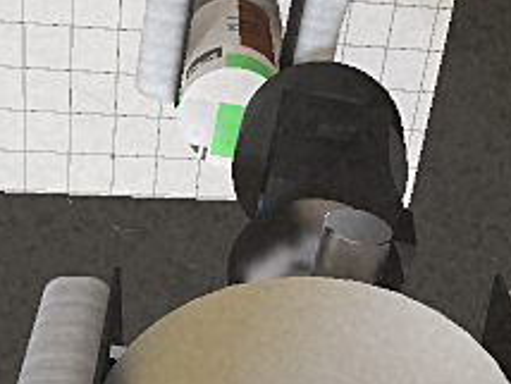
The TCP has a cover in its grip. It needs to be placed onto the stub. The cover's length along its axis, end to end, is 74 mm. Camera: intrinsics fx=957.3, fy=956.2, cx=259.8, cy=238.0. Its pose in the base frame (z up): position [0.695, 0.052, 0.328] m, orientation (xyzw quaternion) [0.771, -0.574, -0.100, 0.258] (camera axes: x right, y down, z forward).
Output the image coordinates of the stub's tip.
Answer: (232, 119)

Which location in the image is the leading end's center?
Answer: (321, 138)

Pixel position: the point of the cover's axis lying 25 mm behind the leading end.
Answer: (317, 213)

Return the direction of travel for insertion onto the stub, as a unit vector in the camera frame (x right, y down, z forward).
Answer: [-0.03, -0.50, 0.87]

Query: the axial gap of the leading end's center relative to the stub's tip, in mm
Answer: 2.6

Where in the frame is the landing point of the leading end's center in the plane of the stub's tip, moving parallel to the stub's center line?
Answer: (319, 131)

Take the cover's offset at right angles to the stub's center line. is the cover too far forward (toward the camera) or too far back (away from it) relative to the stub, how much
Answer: too far back, 3.9 mm

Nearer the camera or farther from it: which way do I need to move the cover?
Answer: Nearer the camera.

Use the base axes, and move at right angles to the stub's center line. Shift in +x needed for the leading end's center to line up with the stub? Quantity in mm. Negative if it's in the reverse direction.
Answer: -2.3

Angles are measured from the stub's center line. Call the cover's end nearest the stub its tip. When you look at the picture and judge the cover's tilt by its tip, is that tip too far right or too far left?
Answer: The tip is too far right.

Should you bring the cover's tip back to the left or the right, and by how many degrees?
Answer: The left, 6.1°

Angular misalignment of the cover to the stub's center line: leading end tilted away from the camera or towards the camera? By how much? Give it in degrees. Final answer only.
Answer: 1.0° away

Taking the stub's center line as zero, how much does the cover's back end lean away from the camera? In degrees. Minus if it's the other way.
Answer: -1.0

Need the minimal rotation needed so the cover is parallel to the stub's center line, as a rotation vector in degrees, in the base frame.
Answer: [6, 2, 0]

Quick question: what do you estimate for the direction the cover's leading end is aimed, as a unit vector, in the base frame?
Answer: [0.05, -0.21, -0.98]
